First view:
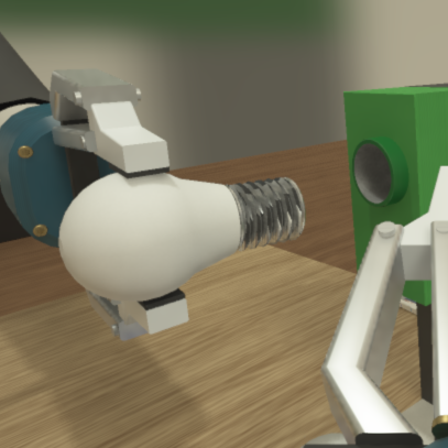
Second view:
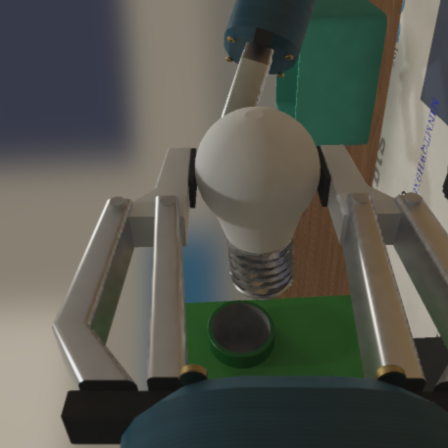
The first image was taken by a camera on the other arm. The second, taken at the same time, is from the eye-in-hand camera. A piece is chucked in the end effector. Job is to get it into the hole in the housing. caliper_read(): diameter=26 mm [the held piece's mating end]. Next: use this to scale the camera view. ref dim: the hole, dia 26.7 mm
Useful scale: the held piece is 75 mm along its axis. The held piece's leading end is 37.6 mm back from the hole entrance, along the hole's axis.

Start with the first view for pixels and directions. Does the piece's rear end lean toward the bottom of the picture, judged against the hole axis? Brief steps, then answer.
Leading end at (290, 208)
50 mm back along its center line: (152, 232)
If it were straight, that would be at (153, 240)
The difference has a component of 8.5 px toward the top of the picture
At about 2.99 px/mm, that's 8.5 / 2.99 = 2.8 mm
Its rear end leans asin(2.8 / 50) = 3° that way, so its leading end points toward the bottom of the picture
Final answer: no
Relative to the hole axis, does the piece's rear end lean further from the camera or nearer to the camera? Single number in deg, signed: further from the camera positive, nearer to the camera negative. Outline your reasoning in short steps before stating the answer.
If it were straight, the piece would be seen about 64° from end-on
It's seen about 63° from end-on
Its rear end leans 64 - 63 = 1° nearer to the camera, so its leading end points further from the camera
Final answer: -1
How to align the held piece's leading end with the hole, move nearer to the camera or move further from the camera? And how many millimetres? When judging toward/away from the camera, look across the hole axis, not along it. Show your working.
The first view: leading end at (290, 208), hole at (372, 173)
The second view: leading end at (261, 276), hole at (241, 326)
Let g be the gap along the axis, d the offset away from the first view's camera, and s the offset downward in the first view
s ≈ 6.5 mm
In the first view it looks 34.5 mm out along the axis: 0.82 g + 0.58 d - 0.01 s = 34.5
In the second view it looks 19.5 mm out along the axis: 0.6 g - 0.75 d + 0.28 s = 19.5
Solving: g = 37.6 mm, d = 6.5 mm
Final answer: nearer, 6.5 mm
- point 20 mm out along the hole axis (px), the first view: (332, 181)
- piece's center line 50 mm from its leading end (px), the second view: (257, 177)
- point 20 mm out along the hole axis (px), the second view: (241, 297)
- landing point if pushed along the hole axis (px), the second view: (259, 334)
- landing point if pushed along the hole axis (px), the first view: (366, 189)
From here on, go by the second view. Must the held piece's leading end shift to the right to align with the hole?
no
